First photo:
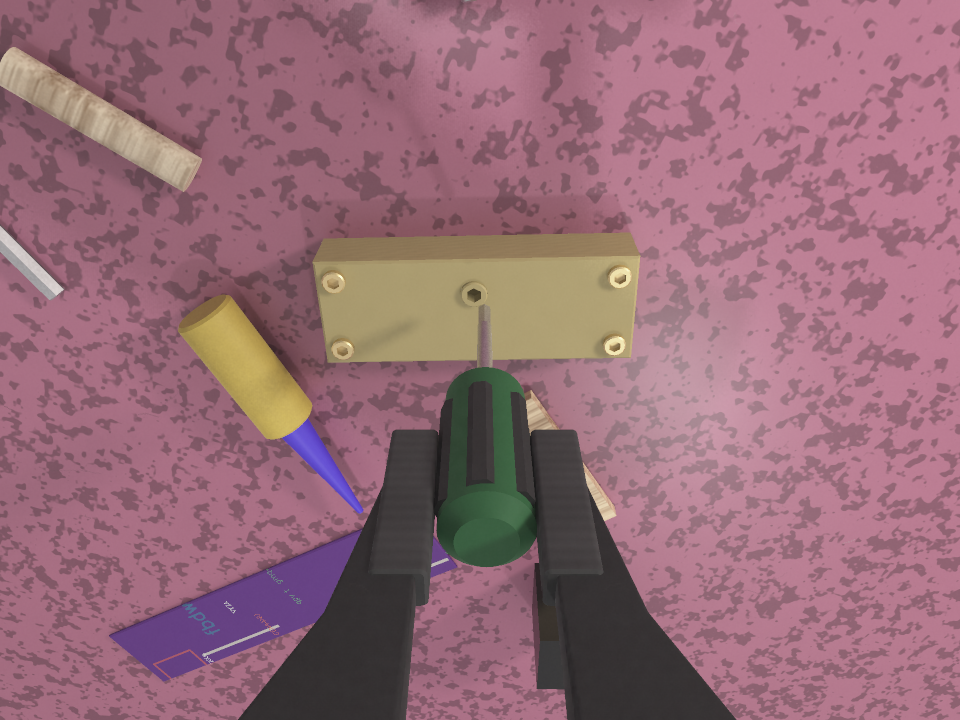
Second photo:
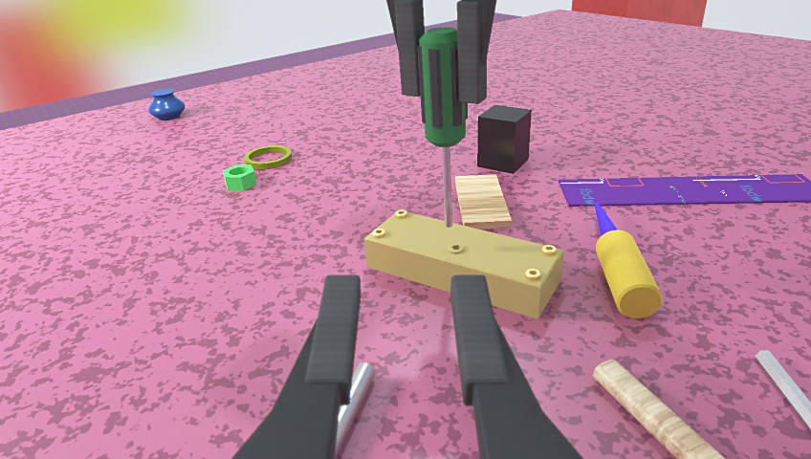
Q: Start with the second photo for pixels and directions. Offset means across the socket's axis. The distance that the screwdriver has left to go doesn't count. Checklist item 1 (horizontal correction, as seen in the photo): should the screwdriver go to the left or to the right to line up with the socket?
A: Right

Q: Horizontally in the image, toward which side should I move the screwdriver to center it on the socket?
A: The right.
